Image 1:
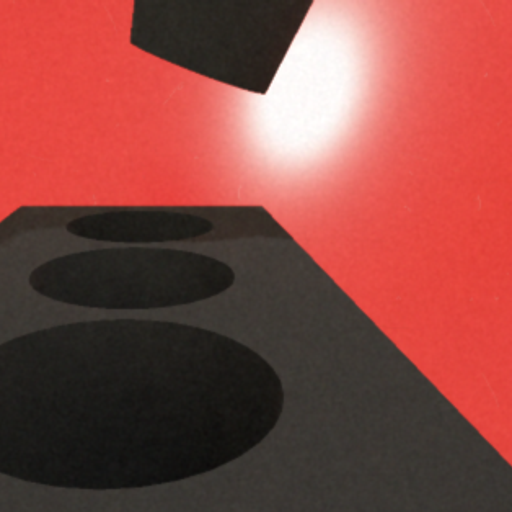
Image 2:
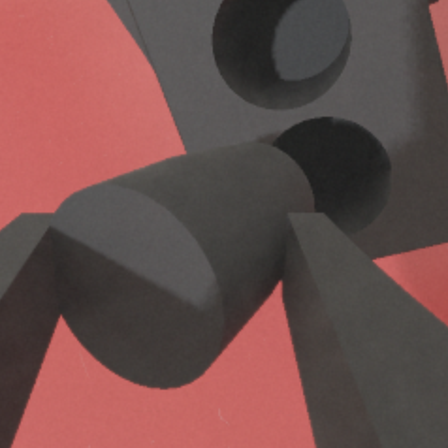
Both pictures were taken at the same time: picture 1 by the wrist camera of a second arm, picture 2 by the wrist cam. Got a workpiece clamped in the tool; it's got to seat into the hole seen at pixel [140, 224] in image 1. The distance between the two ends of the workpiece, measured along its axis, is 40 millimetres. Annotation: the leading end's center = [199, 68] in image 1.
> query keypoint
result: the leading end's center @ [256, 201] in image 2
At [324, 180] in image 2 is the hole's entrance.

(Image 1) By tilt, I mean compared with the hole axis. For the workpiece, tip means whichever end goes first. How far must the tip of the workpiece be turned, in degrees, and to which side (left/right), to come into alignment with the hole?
17 degrees, right
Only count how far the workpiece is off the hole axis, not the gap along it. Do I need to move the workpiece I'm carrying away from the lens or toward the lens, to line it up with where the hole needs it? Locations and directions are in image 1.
I need to move it away from the lens.
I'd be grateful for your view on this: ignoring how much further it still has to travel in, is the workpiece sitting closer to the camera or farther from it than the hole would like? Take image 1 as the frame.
closer
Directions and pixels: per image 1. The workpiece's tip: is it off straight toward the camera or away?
Away, by 7°.
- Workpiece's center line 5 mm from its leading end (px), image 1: [210, 30]
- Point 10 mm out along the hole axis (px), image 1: [139, 169]
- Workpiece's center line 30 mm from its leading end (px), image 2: [167, 263]
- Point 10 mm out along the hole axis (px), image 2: [323, 195]
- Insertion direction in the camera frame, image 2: [0.21, -0.38, 0.90]
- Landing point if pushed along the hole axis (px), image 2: [271, 162]
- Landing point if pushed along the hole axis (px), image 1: [193, 233]
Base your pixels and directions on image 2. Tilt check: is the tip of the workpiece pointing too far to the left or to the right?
right
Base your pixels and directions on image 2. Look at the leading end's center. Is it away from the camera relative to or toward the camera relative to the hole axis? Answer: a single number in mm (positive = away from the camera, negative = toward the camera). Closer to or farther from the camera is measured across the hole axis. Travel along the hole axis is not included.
-1.9
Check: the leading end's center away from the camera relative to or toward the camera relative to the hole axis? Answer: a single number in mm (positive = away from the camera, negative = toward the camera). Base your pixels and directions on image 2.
-1.9
